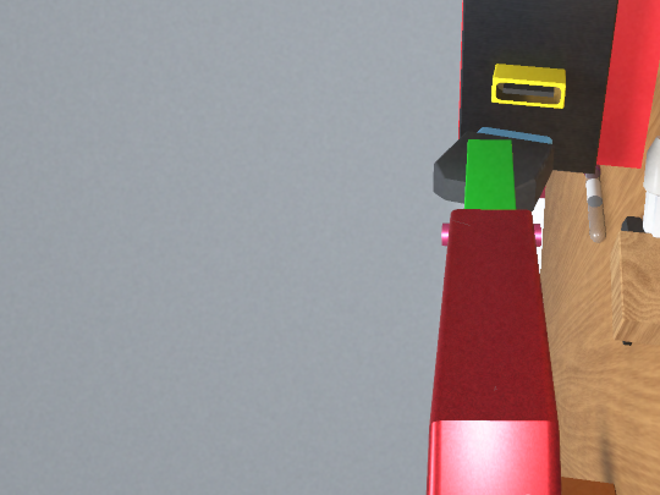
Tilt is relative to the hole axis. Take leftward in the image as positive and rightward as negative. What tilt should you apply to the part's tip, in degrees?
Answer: 12°
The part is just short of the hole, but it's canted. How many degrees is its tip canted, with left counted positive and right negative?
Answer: -12°
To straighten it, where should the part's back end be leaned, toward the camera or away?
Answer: It should be leaned away from the camera.
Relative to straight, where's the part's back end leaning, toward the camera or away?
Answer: It's leaning toward the camera.
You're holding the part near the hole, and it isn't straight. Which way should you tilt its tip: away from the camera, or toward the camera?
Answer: toward
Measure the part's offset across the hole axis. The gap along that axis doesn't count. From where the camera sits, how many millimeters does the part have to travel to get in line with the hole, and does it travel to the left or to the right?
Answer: 3.0 mm, to the right
